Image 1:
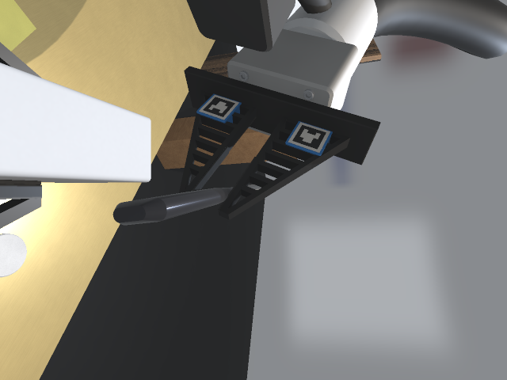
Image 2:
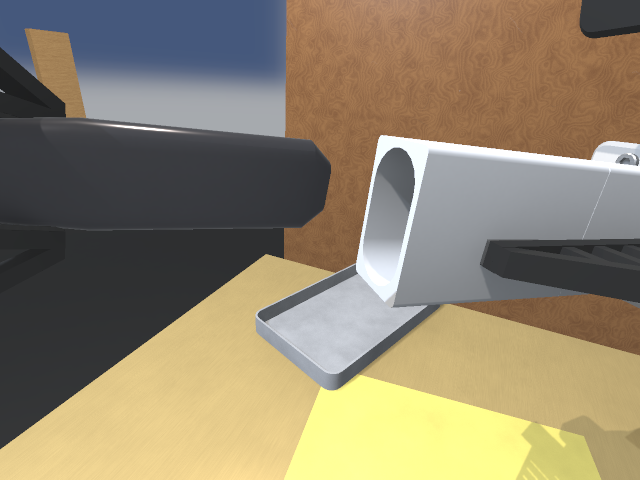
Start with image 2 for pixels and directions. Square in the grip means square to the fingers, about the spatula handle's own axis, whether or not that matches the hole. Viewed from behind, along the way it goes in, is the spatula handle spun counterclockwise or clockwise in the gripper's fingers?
clockwise
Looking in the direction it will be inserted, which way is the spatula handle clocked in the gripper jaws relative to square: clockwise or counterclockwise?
Clockwise
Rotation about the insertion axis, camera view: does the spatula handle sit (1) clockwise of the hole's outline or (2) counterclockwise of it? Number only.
1
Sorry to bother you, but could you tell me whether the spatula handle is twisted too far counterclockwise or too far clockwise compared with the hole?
Clockwise
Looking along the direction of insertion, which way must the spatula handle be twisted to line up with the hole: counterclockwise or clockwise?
counterclockwise
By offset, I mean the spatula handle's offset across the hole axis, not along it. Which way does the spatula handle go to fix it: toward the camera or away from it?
Toward the camera, 14.2 mm.
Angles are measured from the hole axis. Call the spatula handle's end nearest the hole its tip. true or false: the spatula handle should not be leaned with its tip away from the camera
true
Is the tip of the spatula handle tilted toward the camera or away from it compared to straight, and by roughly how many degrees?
Away from the camera, 4.3°
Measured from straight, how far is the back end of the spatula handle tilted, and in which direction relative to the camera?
4.3°, toward the camera
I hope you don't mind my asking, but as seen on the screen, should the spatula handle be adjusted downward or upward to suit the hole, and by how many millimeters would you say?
Downward, 5.2 mm
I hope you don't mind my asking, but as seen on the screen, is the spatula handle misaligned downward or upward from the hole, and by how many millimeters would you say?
Upward, 5.2 mm
